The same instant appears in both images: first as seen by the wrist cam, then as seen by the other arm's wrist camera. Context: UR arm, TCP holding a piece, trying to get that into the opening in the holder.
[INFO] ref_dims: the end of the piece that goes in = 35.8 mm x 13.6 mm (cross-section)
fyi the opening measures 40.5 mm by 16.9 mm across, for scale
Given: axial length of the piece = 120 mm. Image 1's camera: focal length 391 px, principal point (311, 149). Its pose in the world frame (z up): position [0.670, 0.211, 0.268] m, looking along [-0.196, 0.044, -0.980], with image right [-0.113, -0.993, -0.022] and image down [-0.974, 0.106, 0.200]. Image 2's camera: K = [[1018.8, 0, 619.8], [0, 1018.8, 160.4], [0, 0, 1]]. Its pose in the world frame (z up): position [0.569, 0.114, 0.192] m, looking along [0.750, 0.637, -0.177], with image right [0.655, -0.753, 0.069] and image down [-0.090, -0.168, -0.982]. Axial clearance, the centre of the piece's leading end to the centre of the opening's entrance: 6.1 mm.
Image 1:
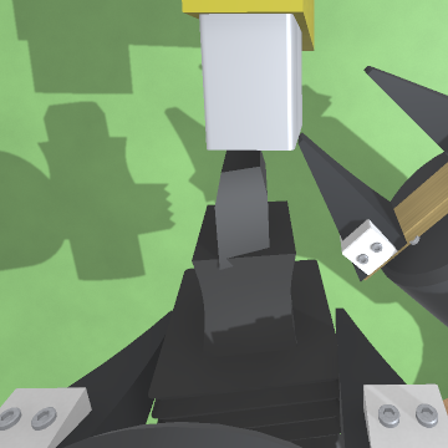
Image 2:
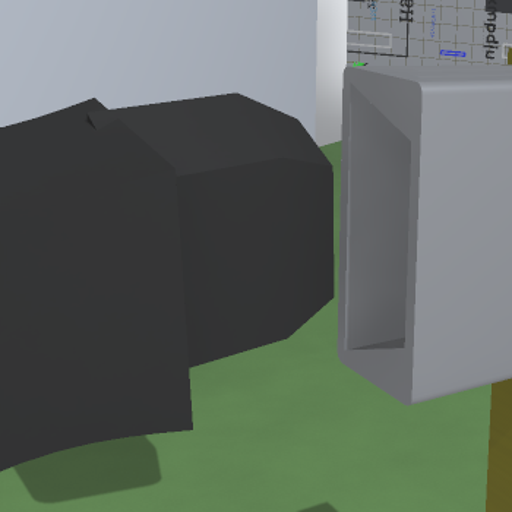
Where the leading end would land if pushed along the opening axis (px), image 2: (355, 215)
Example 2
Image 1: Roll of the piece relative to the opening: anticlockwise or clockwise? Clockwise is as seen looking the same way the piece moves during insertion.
Clockwise
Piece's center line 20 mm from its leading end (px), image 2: (170, 253)
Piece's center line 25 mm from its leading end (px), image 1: (246, 230)
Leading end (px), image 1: (242, 155)
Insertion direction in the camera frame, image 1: [0.00, -0.98, -0.20]
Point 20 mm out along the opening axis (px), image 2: (236, 251)
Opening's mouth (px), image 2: (376, 232)
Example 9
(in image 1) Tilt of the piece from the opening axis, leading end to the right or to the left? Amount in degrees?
0.8 degrees left
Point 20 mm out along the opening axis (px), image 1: (264, 199)
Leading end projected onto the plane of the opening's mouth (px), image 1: (241, 135)
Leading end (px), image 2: (316, 220)
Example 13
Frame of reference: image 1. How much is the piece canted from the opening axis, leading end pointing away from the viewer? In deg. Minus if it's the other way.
-6.1
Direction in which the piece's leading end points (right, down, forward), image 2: [0.74, -0.17, 0.65]
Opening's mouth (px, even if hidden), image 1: (262, 134)
